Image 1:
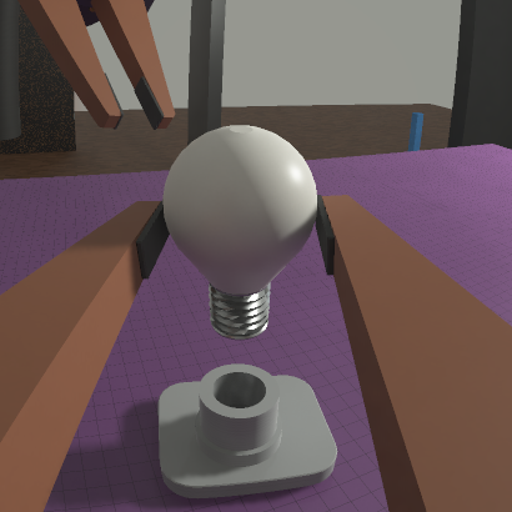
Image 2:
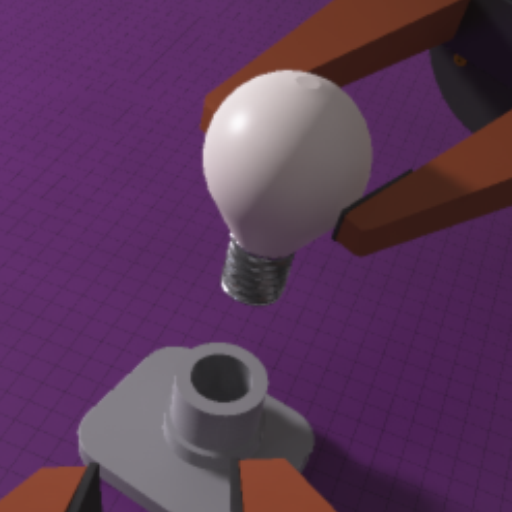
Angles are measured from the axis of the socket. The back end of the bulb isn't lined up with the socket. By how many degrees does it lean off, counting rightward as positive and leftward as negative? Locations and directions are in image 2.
+3.5°

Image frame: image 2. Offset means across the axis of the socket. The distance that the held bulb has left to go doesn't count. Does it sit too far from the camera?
Yes.

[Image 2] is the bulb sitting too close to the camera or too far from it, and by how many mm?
too far from the camera, 4.6 mm

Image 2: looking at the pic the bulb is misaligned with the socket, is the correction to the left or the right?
to the left

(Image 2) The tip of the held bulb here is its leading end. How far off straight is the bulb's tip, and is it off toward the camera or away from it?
3.5°, toward the camera

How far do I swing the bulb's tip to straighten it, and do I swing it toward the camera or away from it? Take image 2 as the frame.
3.5°, away from the camera
